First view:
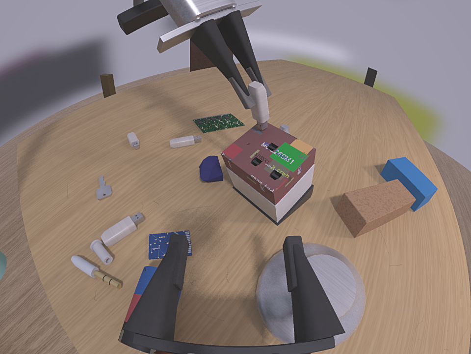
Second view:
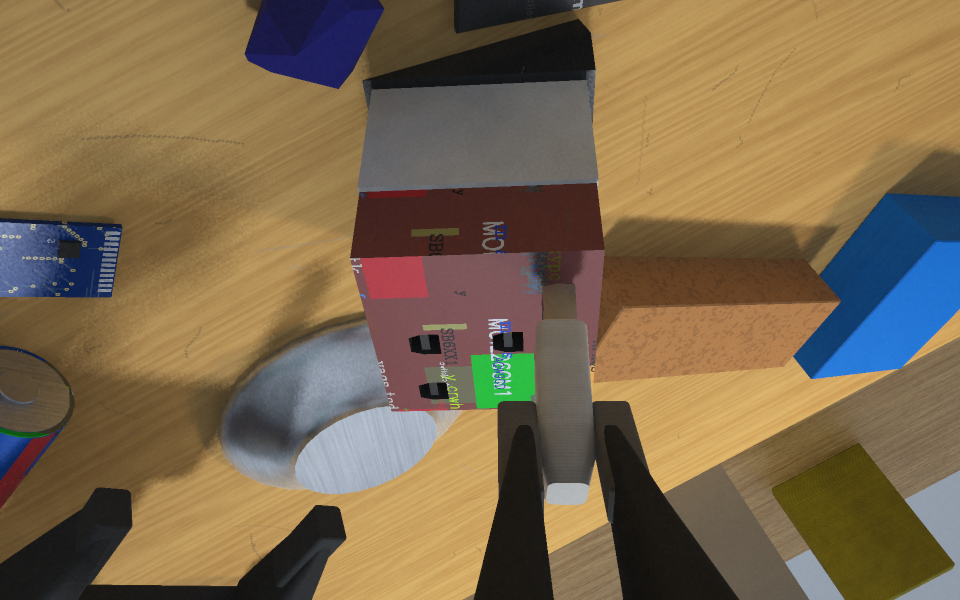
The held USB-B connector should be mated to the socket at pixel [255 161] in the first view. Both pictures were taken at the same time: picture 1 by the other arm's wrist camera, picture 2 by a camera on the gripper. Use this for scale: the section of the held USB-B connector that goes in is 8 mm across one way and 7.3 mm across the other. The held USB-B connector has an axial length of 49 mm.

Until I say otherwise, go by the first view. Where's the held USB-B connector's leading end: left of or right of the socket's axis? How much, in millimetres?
right, 12.0 mm
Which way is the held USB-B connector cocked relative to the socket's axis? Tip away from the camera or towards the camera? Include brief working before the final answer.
If it were straight, the held USB-B connector would be seen about 48° from end-on
It's seen about 46° from end-on
Its rear end leans 48 - 46 = 2° towards the camera, so its tip points away from the camera
=> away
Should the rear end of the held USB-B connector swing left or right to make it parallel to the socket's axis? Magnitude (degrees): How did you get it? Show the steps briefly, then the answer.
Tip at [262, 127]
30 mm back along its center line: [258, 102]
If it were straight, that would be at [257, 102]
The difference has a component of 0.6 px right
At about 1.14 px/mm, that's 0.6 / 1.14 = 0.5 mm
Its rear end leans asin(0.5 / 30) = 1° that way, so its tip points left
=> left, 1°
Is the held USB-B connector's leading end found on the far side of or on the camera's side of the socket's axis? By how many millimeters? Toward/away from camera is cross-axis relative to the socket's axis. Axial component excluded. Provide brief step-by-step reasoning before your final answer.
The first view: tip at [262, 127], socket at [255, 161]
The second view: tip at [557, 293], socket at [424, 344]
Let g be the gap along the axis, d the offset away from the first view's camera, and s the offset to the right in the first view
s ≈ 12.0 mm
In the first view it looks 31.6 mm out along the axis: 0.63 g + 0.77 d - 0.04 s = 31.6
In the second view it looks -13.6 mm out along the axis: 0.81 g - 0.5 d + 0.29 s = -13.6
Solving: g = 3.1 mm, d = 39.1 mm
=> far side, 39.1 mm
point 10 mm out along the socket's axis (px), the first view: [254, 154]
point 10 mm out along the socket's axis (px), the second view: [422, 377]
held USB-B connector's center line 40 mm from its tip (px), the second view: [565, 451]
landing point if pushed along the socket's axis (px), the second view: [557, 283]
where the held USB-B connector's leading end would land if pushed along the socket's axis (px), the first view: [262, 129]
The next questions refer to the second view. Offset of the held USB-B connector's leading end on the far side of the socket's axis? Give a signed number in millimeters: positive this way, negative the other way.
-24.8
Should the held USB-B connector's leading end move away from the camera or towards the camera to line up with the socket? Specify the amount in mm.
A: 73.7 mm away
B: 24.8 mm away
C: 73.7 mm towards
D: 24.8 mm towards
B
